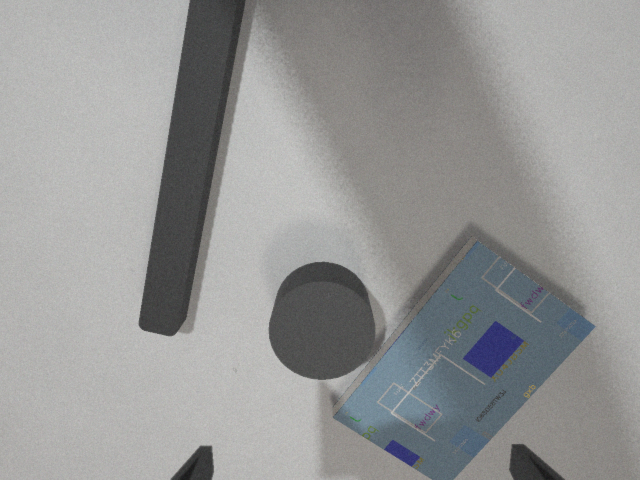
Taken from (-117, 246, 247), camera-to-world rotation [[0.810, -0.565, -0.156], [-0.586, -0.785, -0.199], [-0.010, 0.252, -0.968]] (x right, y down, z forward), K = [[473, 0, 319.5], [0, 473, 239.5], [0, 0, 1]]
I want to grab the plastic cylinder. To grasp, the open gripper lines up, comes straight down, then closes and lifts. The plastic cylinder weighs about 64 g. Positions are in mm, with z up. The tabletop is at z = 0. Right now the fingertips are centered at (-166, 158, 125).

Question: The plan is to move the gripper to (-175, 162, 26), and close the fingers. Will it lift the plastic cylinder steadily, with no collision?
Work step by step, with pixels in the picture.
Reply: Open fingertips: (239, 324) and (416, 323)
Their height above the table: 26 mm
Way in: clear.
The fingers overlap it by 6 mm from their tips.
Width at the pads: 52 mm
Once gripped, the pads press on it head-on.
Weight: about 64 g
Center of mass: (322, 318), 2 mm horizontally from the middle of where it's gripped
The pads can hold that.
Answer: Yes

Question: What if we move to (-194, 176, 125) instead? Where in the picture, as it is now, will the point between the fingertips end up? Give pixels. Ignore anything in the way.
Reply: (252, 461)

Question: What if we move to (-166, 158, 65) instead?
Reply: (350, 359)

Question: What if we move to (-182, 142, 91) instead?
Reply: (344, 443)

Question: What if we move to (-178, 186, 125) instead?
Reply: (274, 413)
